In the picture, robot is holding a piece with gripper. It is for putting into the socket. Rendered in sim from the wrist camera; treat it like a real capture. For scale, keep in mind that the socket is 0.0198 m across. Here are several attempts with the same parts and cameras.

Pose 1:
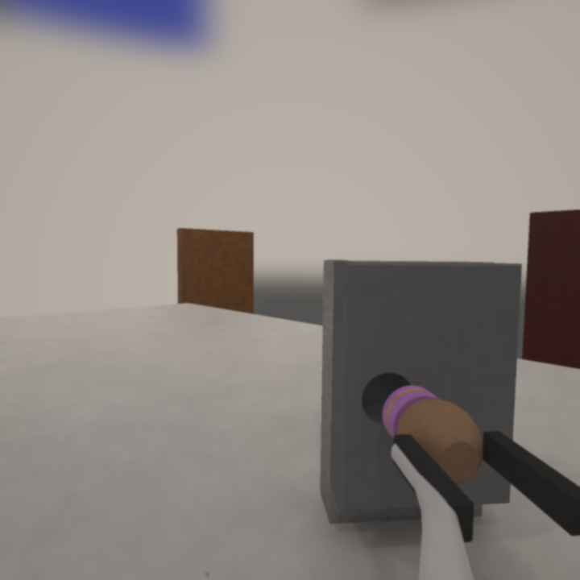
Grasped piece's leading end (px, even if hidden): (405, 408)
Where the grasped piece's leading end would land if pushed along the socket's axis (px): (395, 399)

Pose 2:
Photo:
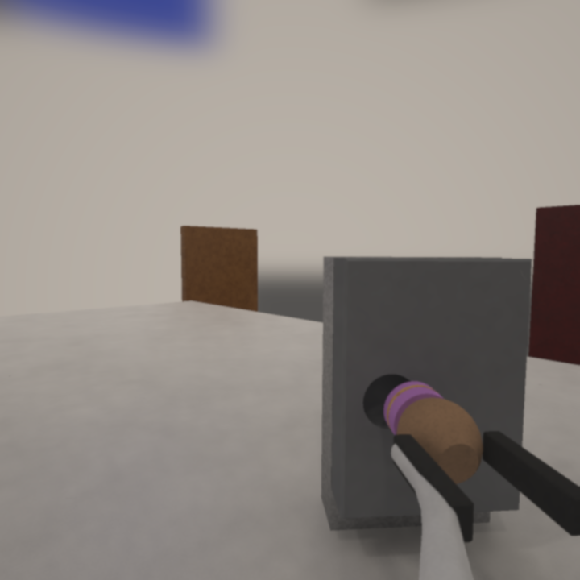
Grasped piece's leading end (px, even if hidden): (407, 403)
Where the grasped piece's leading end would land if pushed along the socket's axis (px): (404, 400)

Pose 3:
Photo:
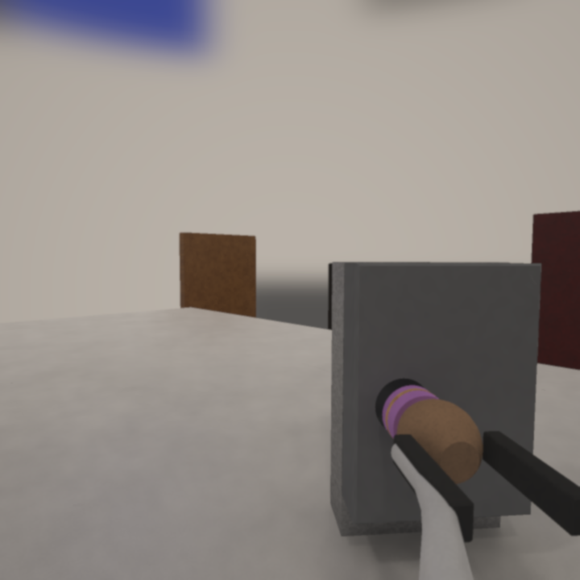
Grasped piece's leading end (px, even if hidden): (405, 408)
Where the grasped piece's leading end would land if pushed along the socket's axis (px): (402, 406)

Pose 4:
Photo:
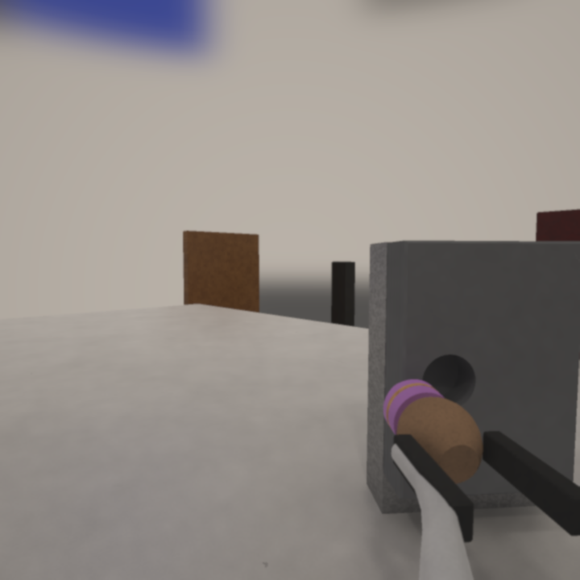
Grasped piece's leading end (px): (406, 400)
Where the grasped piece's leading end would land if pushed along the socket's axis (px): (402, 397)

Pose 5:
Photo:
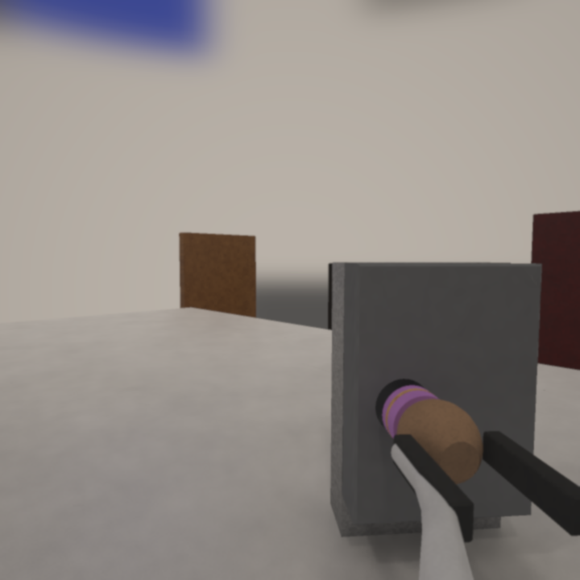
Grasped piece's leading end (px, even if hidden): (405, 408)
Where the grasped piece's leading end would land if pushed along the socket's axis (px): (403, 406)

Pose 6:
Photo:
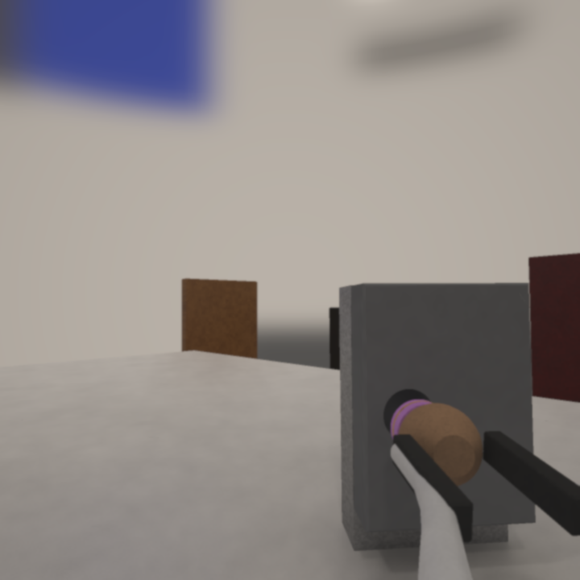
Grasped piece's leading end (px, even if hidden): (416, 426)
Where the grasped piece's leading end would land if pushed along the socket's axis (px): (402, 415)

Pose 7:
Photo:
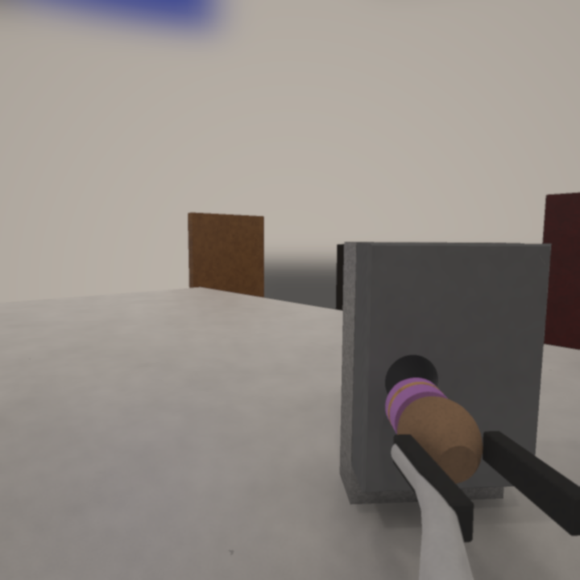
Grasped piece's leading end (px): (409, 398)
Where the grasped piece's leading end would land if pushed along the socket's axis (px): (401, 390)
